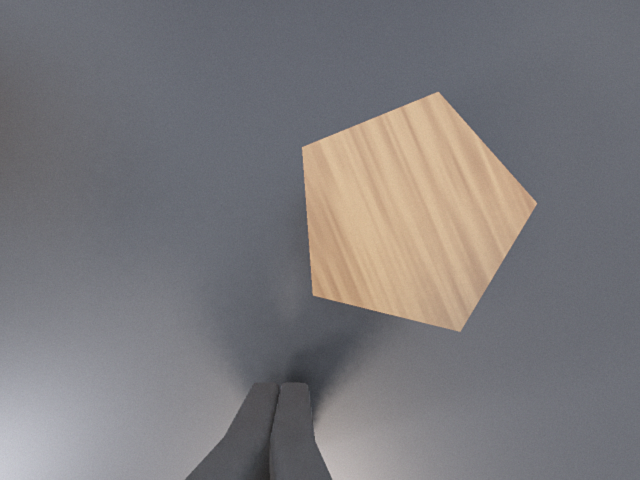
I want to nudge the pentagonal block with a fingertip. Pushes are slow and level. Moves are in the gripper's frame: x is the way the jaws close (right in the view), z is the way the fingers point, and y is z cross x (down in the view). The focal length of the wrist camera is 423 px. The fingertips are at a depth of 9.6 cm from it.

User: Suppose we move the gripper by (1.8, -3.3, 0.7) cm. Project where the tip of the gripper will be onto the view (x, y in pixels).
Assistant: (359, 274)

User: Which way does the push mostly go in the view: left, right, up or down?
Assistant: up

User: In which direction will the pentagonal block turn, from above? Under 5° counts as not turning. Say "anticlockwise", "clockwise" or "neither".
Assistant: neither
